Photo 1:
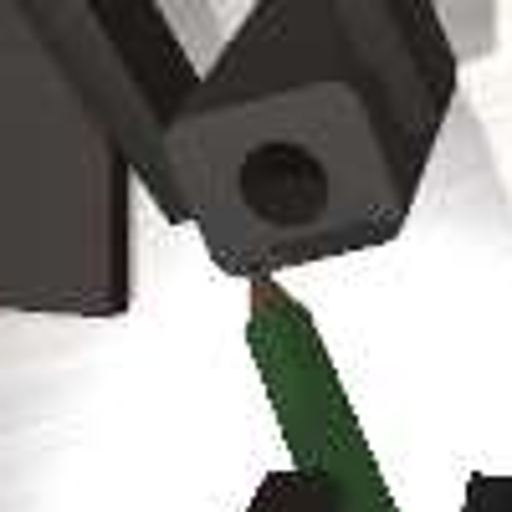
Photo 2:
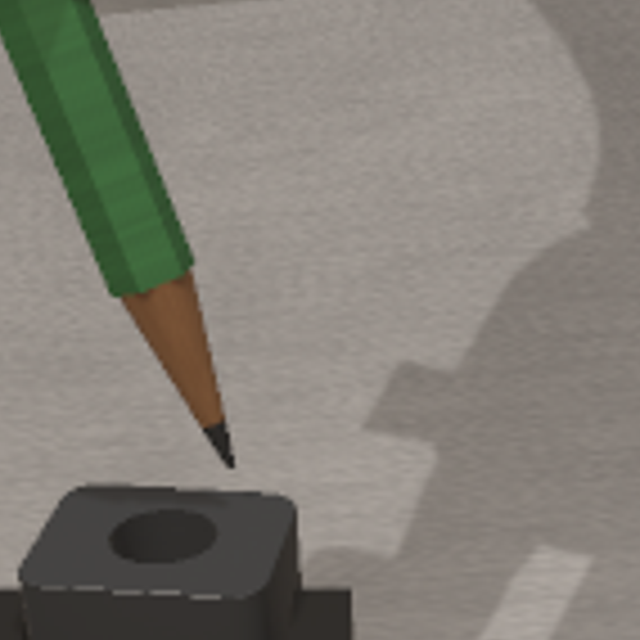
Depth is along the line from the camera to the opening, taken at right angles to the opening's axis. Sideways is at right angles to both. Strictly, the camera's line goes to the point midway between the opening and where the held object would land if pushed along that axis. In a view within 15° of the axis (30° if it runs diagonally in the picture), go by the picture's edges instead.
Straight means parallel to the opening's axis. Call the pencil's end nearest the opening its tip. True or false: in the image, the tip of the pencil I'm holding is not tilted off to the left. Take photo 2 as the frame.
True

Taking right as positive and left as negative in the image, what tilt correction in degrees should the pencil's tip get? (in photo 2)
-17°

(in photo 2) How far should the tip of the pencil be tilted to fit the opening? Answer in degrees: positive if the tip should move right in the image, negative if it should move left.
-17°

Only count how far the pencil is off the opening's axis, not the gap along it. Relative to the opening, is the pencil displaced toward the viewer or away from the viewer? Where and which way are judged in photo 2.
Away from the viewer

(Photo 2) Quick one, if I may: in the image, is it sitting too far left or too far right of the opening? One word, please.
right

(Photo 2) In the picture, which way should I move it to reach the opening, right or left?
left

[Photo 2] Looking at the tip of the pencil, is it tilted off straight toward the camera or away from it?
Toward

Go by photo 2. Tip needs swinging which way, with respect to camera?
Away from the camera.
